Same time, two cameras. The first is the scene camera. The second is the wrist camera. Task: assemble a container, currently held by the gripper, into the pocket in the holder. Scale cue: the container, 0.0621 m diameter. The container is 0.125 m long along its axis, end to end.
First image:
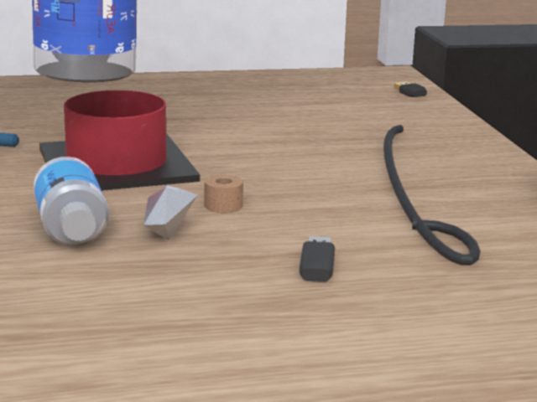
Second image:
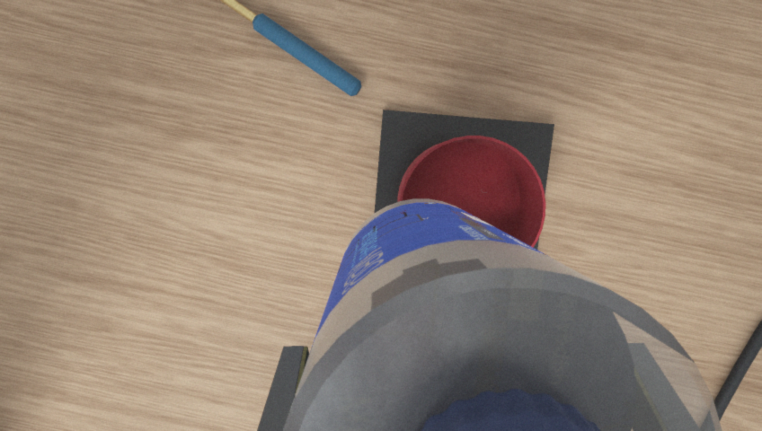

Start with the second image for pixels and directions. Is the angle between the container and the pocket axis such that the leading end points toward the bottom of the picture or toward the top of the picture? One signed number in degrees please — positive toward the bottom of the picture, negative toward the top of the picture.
0

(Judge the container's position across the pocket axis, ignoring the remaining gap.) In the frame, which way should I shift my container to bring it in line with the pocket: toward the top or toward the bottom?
top

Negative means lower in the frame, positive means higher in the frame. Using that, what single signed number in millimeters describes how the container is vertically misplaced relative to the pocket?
-23.2 mm

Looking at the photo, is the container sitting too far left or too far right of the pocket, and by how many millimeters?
Too far left, 25.1 mm

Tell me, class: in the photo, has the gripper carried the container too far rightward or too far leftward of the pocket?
It has carried it too far leftward.
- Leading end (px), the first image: (85, 70)
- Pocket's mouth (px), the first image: (115, 103)
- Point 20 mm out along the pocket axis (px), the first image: (114, 73)
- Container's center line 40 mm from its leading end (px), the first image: (85, 5)
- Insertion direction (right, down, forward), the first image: [-0.03, 0.93, 0.37]
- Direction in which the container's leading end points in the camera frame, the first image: [-0.06, 0.94, 0.35]
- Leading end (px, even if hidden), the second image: (419, 277)
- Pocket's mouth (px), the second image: (471, 210)
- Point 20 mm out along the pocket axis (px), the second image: (480, 215)
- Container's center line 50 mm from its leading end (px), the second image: (438, 324)
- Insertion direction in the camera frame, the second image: [0.03, -0.13, 0.99]
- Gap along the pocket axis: 29.4 mm
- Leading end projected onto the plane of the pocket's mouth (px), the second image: (415, 259)
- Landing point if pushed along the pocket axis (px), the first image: (86, 116)

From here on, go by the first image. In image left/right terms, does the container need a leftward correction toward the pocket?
No

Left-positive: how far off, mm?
18.2 mm
